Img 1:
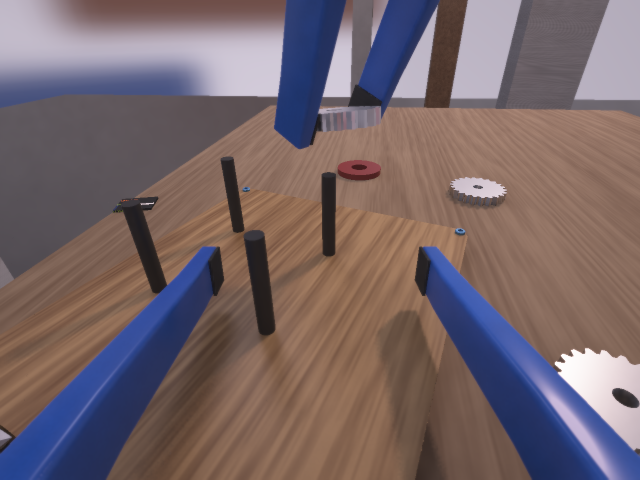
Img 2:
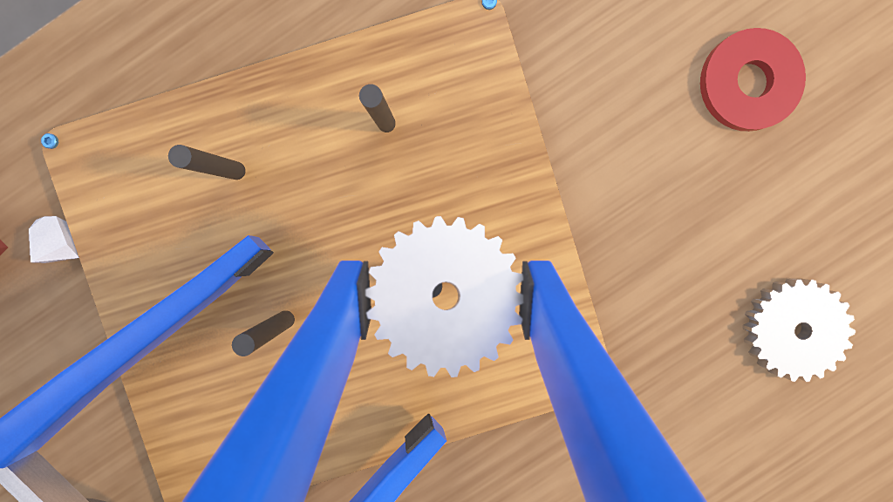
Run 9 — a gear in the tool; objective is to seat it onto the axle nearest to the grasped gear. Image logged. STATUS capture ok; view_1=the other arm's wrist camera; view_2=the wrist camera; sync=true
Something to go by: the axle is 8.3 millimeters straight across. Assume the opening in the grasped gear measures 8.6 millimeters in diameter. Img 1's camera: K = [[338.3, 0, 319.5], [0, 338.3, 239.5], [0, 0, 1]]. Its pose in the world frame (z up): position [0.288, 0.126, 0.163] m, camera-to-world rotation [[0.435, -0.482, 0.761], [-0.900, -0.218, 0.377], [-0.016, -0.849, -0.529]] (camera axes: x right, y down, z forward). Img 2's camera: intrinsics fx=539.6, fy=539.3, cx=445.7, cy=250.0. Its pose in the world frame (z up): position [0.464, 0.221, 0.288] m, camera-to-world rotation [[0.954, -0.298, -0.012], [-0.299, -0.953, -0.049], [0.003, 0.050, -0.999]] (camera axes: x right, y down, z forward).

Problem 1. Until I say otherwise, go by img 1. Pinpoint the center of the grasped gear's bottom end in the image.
(334, 126)

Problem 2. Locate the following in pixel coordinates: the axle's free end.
(328, 174)

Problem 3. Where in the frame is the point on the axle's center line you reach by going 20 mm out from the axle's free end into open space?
(328, 138)

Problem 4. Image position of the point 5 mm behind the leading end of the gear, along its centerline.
(334, 116)

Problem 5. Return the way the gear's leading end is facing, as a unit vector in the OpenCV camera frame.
[0.07, 0.91, 0.40]

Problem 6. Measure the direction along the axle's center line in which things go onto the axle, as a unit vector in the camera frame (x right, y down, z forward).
[0.02, 0.85, 0.53]

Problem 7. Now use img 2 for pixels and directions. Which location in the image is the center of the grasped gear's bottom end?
(444, 296)

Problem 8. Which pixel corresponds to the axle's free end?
(430, 286)

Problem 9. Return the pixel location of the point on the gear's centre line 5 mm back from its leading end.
(445, 295)

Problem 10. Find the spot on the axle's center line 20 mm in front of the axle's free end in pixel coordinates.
(429, 293)

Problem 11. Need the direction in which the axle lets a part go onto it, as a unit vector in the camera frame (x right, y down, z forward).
[0.00, -0.05, 1.00]

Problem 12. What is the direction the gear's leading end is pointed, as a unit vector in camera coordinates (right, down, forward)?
[-0.06, 0.09, 0.99]

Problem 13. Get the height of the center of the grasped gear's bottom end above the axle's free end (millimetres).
25.7 mm

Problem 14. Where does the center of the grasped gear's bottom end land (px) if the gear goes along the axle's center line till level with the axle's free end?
(444, 286)

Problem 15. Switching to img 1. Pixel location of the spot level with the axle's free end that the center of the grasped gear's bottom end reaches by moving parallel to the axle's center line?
(334, 172)

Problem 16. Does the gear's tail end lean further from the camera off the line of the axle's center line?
Yes

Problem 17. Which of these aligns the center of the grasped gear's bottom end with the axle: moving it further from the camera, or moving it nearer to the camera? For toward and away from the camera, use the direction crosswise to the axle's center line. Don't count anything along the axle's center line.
Nearer

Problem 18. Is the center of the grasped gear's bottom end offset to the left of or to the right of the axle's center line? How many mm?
Right, 3.2 mm

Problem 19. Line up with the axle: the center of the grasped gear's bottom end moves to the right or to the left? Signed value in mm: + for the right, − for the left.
-3.2

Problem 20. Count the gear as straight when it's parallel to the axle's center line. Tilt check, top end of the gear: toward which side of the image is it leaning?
Left

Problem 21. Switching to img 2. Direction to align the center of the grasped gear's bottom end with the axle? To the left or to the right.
Left

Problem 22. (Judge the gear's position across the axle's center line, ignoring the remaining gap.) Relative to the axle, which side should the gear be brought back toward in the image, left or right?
Left
